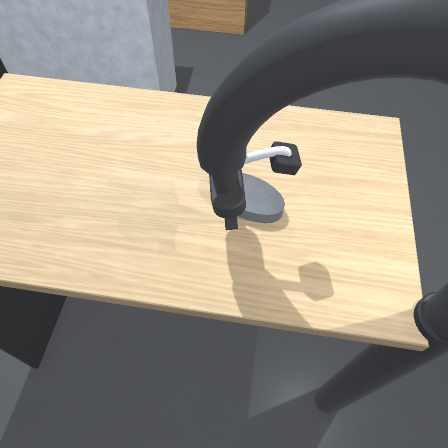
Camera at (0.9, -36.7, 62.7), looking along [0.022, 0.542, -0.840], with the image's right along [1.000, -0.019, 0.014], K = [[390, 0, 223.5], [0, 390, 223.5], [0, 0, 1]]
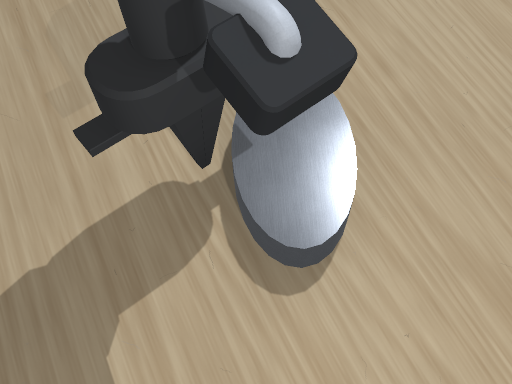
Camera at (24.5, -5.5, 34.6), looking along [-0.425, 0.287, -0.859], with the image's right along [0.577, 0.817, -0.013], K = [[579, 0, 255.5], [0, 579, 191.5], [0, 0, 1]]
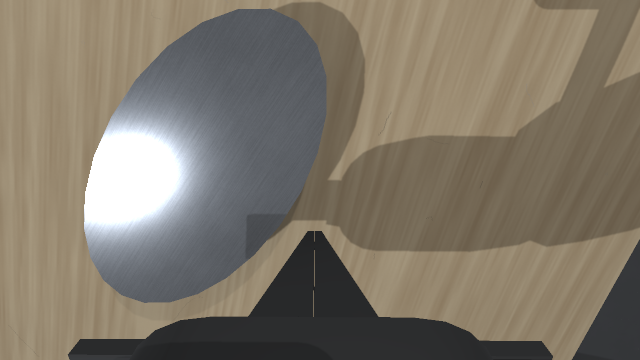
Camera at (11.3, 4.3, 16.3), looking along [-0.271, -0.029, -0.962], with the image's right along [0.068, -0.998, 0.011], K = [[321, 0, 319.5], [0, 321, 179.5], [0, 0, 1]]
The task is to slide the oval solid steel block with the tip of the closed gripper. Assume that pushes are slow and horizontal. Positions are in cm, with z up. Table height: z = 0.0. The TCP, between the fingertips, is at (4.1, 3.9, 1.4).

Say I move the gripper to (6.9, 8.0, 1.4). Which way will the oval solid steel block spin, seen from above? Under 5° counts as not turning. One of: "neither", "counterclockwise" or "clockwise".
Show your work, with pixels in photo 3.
The push goes from (314, 235) to (233, 177).
In photo 3, it goes mostly left.
The center of mass is at (210, 166).
The push's line passes through the center of mass.
Pushing left, through the center of mass, slides it with almost no turn.
Answer: neither
